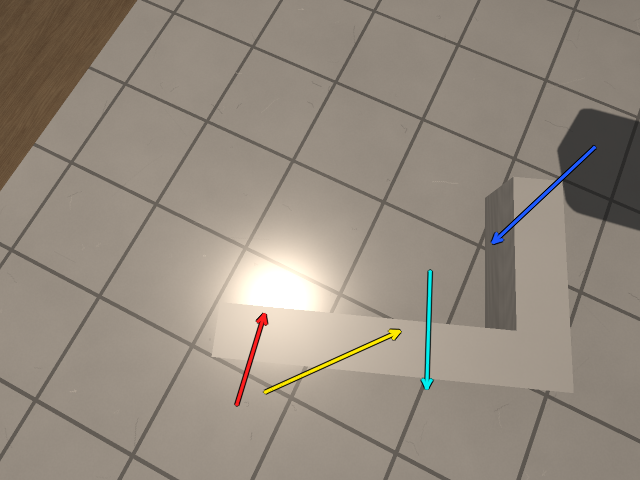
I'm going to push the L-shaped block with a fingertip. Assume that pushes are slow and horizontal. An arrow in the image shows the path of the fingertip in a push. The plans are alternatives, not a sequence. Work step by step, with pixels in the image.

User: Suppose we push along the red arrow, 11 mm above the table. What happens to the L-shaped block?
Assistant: Center of mass: (430, 315)
Path: (236, 404) to (264, 314)
Looking along the push, its line passes 72 mm left of the center of mass.
Pushing on the left turns it clockwise.
Answer: It slides, and turns clockwise by about 10° (seen from above).

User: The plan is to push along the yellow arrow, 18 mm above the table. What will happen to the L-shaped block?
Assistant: Center of mass: (430, 315)
Path: (265, 392) to (399, 331)
The line of the push goes through the center of mass.
The fingertip meets that side 61° from head-on, so it slides along it, and the force ends up left of the center of mass.
That turns it clockwise.
Answer: It slides, and turns clockwise by about 10° (seen from above).
